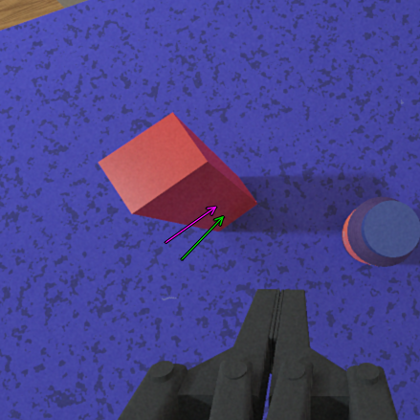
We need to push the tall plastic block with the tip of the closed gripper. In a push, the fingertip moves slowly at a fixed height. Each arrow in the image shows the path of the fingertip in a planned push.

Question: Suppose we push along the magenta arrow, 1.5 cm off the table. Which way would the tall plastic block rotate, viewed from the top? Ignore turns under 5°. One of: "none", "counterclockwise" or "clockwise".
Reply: none

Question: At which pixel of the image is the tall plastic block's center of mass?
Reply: [202, 189]

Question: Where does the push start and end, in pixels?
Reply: From [165, 242] to [215, 207]
